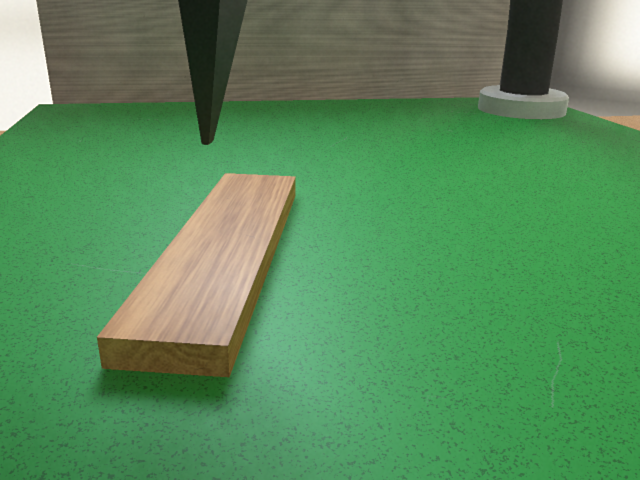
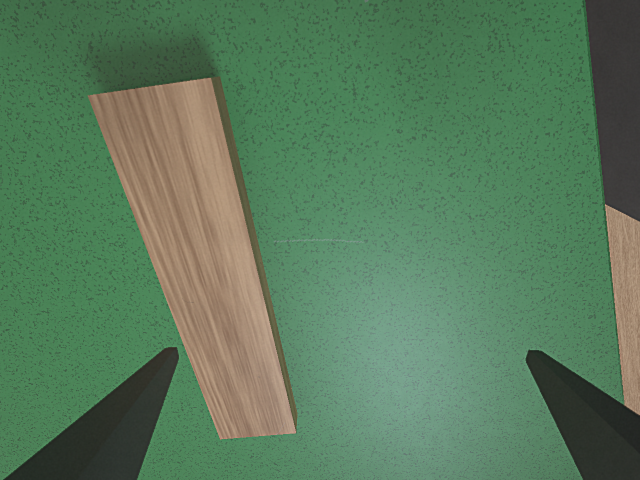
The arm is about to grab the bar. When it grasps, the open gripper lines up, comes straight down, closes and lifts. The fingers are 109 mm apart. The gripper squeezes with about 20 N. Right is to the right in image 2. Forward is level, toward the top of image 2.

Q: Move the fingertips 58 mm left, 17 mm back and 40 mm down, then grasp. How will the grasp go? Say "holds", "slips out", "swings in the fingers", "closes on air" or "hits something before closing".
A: closes on air
